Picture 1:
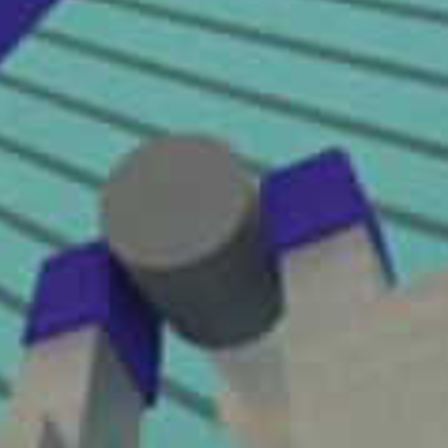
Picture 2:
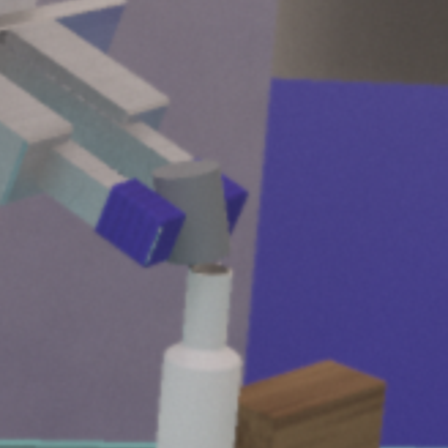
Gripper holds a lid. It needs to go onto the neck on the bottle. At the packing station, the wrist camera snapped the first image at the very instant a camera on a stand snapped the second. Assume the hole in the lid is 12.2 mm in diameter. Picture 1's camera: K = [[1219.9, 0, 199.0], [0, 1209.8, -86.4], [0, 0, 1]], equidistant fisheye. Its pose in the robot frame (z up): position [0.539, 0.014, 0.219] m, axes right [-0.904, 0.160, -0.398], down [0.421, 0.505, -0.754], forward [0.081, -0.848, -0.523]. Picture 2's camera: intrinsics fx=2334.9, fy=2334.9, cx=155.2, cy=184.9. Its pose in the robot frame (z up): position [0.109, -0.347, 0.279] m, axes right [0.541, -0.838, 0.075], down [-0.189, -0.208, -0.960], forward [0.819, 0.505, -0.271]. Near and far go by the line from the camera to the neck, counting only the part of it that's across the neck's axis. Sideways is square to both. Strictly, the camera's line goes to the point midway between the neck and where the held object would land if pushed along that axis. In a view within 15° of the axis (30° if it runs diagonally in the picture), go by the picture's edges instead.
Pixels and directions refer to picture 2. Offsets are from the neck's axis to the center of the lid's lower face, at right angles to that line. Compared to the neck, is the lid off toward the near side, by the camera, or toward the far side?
Toward the near side, 1 mm.
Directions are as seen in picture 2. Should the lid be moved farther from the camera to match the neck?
Yes
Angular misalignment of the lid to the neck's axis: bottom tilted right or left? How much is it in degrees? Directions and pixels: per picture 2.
12.0 deg right
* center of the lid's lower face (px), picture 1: [227, 288]
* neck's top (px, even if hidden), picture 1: [214, 298]
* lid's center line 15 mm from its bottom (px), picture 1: [190, 226]
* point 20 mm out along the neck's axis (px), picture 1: [142, 197]
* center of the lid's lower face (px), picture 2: [197, 255]
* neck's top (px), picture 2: [210, 268]
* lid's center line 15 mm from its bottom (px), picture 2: [189, 194]
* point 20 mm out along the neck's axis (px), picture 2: [217, 188]
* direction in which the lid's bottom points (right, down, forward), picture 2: [0.13, 0.96, 0.24]
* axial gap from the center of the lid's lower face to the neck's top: 3 mm
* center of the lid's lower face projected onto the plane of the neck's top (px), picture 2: [196, 268]
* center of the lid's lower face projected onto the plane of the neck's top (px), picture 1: [238, 304]
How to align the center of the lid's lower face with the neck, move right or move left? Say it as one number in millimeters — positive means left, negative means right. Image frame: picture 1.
2
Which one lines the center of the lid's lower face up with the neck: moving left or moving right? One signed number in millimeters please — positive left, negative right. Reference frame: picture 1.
2
